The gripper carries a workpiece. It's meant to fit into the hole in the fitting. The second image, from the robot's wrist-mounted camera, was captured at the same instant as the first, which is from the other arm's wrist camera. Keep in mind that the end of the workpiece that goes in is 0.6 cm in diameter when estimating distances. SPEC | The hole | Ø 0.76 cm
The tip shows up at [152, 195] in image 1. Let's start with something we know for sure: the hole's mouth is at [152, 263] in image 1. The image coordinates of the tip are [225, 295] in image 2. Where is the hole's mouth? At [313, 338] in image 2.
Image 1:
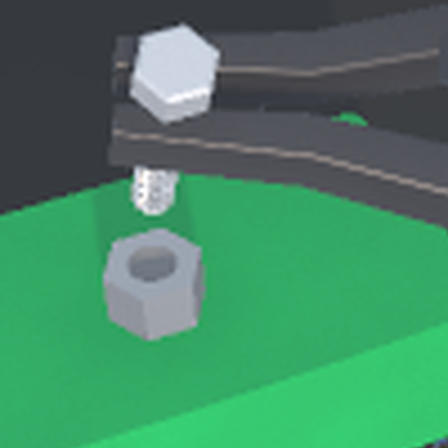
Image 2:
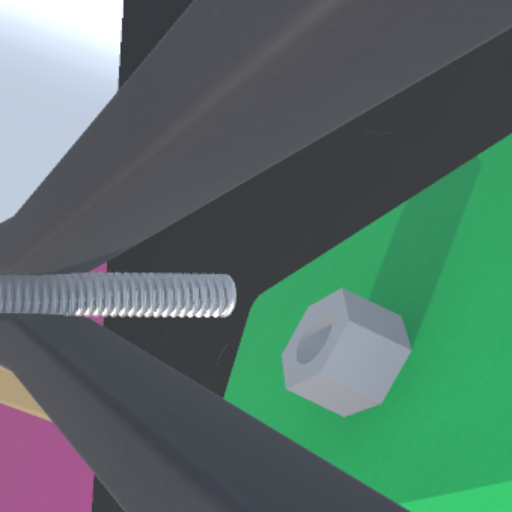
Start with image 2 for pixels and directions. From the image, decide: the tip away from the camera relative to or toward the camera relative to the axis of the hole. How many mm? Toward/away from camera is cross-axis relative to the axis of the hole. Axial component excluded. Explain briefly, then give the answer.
Image 2: tip at [225, 295], hole at [313, 338]
Image 1: tip at [152, 195], hole at [152, 263]
Let g be the gap along the axis, d the offset away from image 2's camera, and s the offset downward in image 2
s ≈ -0.1 mm
In image 2 it looks 11.9 mm out along the axis: 0.92 g + 0.39 d = 11.9
In image 1 it looks 1.2 mm across the axis (right is positive): -0.96 d - 0.29 s = 1.2
Solving: g = 13.5 mm, d = -1.2 mm
Final answer: Toward, 1.2 mm
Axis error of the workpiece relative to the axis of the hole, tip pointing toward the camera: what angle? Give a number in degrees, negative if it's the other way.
-15
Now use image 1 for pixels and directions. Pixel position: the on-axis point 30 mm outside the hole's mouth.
[132, 104]
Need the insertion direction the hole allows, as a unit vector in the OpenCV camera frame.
[0.03, 0.82, 0.58]
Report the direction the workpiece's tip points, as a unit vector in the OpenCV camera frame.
[-0.15, 0.49, 0.86]
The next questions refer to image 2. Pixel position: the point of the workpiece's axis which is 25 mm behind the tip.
[46, 293]
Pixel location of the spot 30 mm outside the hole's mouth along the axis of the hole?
[111, 241]
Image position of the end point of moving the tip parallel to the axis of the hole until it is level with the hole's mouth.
[317, 339]
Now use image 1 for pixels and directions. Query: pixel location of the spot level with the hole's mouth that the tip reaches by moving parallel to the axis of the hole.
[160, 263]
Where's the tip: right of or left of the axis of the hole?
Right
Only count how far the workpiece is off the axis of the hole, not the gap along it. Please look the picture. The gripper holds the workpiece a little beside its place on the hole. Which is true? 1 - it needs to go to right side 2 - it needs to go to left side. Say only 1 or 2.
2
